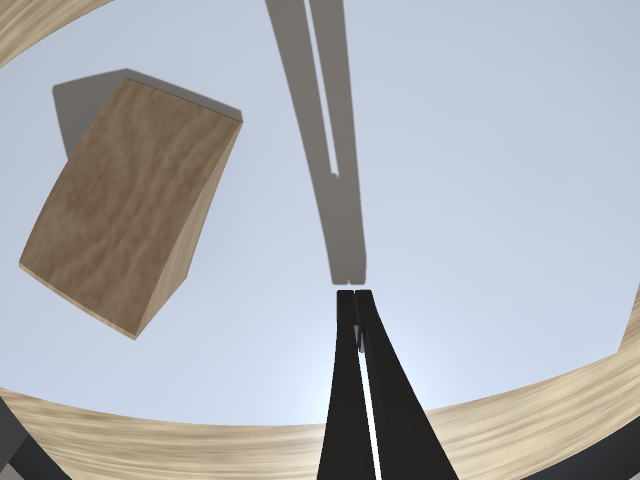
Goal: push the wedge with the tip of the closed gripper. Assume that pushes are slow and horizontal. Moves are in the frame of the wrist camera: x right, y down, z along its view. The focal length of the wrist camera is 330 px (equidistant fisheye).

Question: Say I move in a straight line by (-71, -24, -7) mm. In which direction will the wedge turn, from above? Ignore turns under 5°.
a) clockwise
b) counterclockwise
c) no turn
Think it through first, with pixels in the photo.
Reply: The push goes from (353, 303) to (157, 236).
In the photo, it goes mostly left.
The center of mass is at (126, 212). Projected to the push's height, it's at (137, 206).
The push's line passes below the center of mass.
Pushing left, below the center of mass, turns it clockwise.
Answer: a

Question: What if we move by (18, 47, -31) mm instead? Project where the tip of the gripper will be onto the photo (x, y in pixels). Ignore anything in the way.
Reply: (413, 458)

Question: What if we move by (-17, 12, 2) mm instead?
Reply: (306, 333)
